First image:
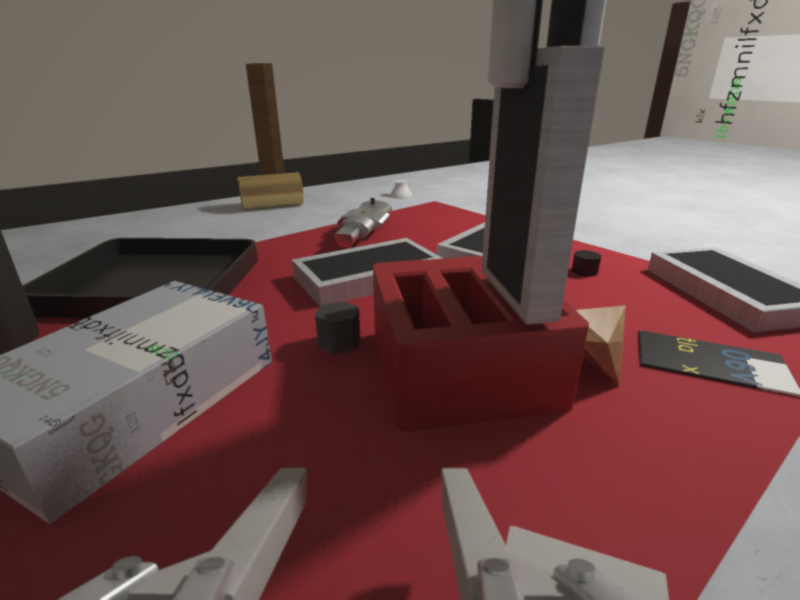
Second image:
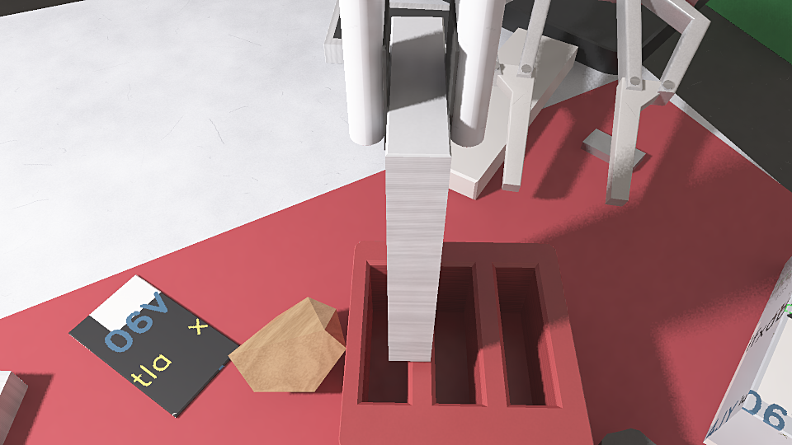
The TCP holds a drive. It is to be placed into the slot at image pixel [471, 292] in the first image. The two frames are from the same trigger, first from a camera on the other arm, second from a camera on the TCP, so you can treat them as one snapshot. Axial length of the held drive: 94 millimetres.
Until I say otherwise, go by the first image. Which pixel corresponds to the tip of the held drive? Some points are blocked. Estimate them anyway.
(516,294)
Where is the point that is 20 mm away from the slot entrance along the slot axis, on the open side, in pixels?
(474,250)
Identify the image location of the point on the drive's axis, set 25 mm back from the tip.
(522,239)
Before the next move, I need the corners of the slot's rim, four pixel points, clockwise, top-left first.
(440,270), (469,268), (509,319), (474,322)
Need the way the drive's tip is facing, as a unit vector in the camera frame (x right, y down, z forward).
[0.01, 0.90, 0.44]
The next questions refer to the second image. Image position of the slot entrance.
(455,327)
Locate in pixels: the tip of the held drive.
(409,293)
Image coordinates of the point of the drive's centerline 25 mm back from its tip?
(411,252)
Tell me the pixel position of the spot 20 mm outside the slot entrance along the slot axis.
(460,296)
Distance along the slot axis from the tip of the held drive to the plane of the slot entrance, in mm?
3.2 mm
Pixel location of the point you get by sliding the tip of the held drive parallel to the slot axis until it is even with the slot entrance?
(409,298)
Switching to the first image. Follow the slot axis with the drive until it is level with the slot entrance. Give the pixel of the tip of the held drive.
(515,300)
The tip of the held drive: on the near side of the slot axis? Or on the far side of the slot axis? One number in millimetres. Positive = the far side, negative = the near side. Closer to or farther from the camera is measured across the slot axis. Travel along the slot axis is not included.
-4.7
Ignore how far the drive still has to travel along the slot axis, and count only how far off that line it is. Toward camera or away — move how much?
4.7 mm away from the camera.
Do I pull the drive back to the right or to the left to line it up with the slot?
left
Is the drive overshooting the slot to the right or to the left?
right
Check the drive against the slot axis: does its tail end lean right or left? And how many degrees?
0°
